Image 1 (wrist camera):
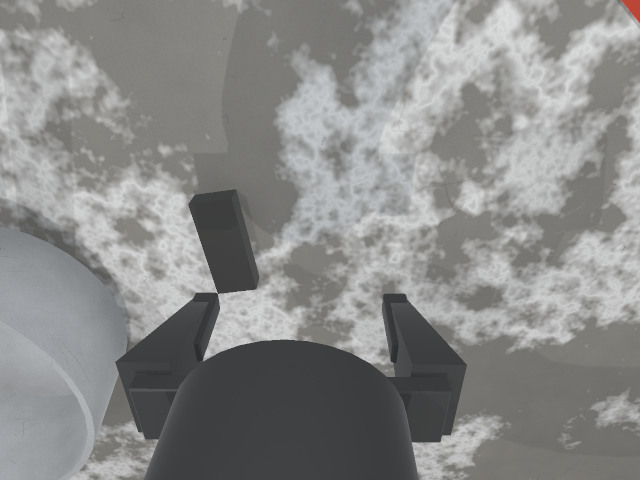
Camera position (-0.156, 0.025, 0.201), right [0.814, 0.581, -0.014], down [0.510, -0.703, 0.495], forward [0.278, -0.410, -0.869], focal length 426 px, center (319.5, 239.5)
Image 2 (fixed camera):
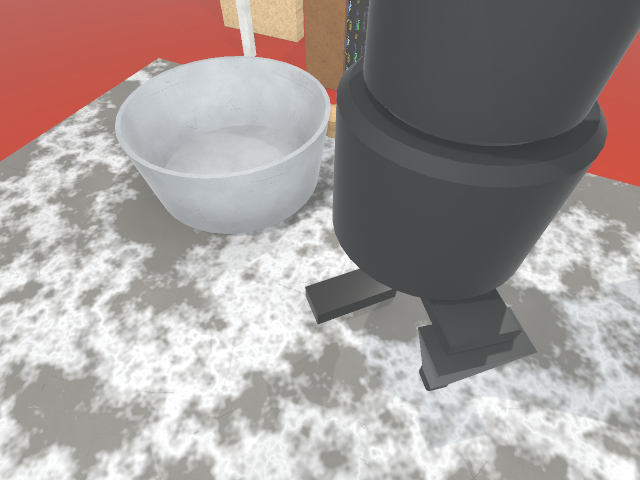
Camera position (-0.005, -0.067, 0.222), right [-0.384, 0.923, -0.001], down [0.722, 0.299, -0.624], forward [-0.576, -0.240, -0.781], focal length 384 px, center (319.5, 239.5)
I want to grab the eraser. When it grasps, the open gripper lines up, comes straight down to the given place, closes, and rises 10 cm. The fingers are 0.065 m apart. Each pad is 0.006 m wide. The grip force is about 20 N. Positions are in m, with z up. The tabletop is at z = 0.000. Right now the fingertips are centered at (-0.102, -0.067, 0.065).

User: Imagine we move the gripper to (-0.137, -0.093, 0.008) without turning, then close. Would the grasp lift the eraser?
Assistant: Yes

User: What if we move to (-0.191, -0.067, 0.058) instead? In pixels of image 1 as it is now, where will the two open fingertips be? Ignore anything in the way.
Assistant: (3, 171) and (184, 171)

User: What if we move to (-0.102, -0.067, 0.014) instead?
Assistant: (242, 238) and (371, 239)

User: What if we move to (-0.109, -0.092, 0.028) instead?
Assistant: (198, 280) and (329, 281)

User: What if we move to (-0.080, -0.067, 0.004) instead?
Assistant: (279, 250) and (400, 250)

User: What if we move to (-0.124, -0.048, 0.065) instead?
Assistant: (192, 240) and (369, 241)

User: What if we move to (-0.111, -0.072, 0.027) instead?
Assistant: (214, 249) and (350, 250)

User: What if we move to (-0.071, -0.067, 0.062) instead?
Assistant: (284, 329) and (437, 330)

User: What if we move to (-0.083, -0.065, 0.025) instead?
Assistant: (272, 267) and (404, 267)
